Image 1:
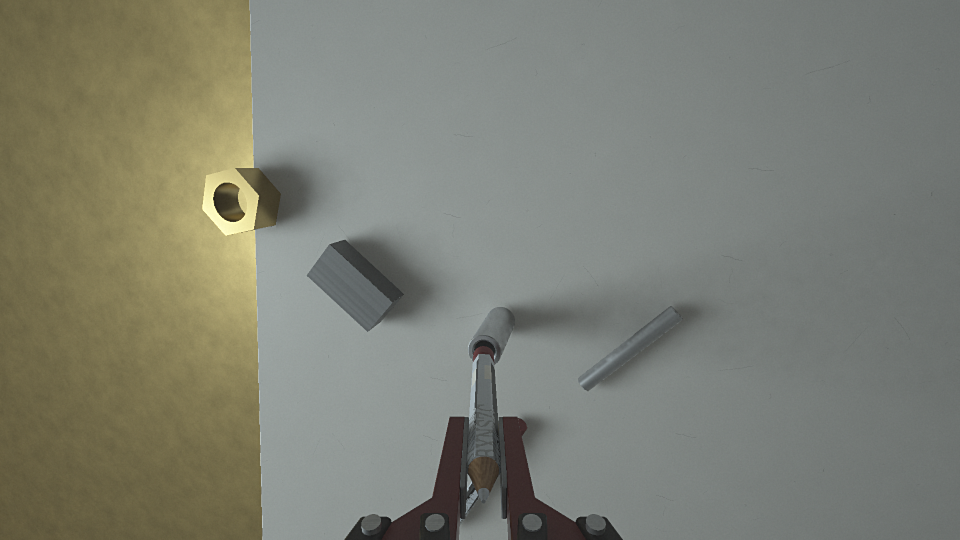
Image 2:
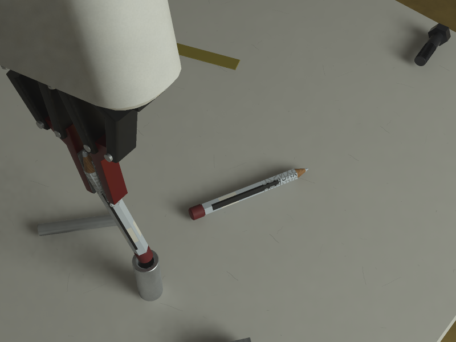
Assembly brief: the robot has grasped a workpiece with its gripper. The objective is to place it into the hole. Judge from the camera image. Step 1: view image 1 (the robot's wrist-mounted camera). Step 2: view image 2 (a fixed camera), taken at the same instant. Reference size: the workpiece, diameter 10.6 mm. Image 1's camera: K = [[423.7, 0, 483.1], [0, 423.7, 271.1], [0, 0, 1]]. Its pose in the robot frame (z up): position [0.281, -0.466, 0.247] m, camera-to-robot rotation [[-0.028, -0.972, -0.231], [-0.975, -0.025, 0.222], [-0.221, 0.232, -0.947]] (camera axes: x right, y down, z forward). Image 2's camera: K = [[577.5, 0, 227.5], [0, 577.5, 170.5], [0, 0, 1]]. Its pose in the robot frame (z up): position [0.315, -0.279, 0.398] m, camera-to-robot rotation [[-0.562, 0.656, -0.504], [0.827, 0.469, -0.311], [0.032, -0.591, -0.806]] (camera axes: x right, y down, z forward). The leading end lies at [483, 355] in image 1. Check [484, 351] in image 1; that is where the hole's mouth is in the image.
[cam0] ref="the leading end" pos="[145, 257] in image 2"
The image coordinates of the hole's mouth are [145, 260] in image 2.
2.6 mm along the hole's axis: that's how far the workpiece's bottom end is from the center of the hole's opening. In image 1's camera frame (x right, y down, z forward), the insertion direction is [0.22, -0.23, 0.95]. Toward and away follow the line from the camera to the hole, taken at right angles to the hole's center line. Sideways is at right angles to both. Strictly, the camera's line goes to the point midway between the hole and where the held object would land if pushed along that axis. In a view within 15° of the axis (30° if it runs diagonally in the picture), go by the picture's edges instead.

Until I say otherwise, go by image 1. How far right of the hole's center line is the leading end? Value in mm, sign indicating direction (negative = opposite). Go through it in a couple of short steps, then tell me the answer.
Leading end at [483, 355], hole at [484, 351]
Gap along the axis ≈ 2.6 mm
Pushed straight in, it lands at [484, 353]
Its miss has a component of 1.1 px right
Scale that way ≈ 1.93 px/mm
Offset = 1.1 / 1.93 = 0.6 mm
=> 0.6

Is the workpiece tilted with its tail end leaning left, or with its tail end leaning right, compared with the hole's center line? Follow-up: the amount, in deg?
Right, 9 degrees

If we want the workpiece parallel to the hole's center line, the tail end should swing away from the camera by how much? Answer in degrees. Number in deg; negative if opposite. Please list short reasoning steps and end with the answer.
Leading end at [483, 355]
50 mm back along its center line: [483, 399]
If it were straight, that would be at [456, 407]
The difference has a component of 18.5 px toward the camera
At about 2.15 px/mm, that's 18.5 / 2.15 = 8.6 mm
Its tail end leans asin(8.6 / 50) = 10° that way, so its leading end points away from the camera
=> 10
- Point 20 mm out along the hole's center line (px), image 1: [475, 368]
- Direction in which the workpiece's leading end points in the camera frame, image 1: [0.00, -0.15, 0.99]
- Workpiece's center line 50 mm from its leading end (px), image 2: [120, 214]
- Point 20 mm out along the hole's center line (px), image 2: [142, 245]
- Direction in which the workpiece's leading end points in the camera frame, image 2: [0.20, 0.63, 0.75]
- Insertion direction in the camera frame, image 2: [-0.03, 0.59, 0.81]
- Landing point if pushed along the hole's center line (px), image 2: [146, 258]

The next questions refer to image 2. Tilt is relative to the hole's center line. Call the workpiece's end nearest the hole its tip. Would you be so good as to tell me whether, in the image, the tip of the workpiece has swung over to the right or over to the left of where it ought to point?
It has swung 12° over to the right.

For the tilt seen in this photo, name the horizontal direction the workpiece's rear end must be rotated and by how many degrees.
Right, 12°
